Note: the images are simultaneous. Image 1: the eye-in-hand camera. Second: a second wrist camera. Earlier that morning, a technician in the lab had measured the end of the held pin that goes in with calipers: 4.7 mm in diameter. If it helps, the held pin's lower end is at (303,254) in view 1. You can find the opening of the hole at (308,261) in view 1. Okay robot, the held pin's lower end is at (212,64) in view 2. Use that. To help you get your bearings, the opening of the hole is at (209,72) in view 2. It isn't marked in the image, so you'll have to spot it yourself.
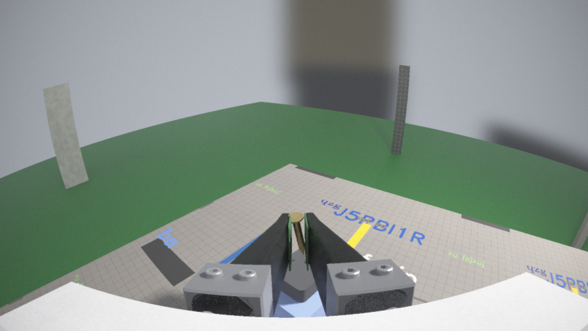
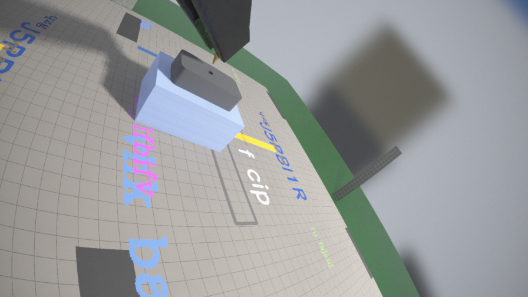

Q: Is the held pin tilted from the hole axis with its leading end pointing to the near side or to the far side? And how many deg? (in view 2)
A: Hard to tell from this view: somewhere between 7.0° to the near side and 24.0° to the far side. A closer look or another angle would help.
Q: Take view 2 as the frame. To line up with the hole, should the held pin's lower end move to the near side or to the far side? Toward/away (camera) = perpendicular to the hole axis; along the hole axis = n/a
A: near side
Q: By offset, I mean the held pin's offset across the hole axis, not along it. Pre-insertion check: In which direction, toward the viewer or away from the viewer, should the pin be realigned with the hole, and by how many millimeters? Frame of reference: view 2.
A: Toward the viewer, 3.3 mm
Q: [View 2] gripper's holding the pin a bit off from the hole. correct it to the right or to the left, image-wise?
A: to the right
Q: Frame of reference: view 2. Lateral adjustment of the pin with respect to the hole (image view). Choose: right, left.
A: Right
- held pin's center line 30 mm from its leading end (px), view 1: (295,219)
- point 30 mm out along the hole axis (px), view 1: (309,226)
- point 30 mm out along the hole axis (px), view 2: (238,38)
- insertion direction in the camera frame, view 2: [-0.68, 0.61, 0.40]
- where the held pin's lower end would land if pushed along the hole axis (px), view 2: (208,69)
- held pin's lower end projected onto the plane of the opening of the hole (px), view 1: (303,259)
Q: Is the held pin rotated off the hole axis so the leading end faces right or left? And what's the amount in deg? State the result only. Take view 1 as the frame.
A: right, 10.6°
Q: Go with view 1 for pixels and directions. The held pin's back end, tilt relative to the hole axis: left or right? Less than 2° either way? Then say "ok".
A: left
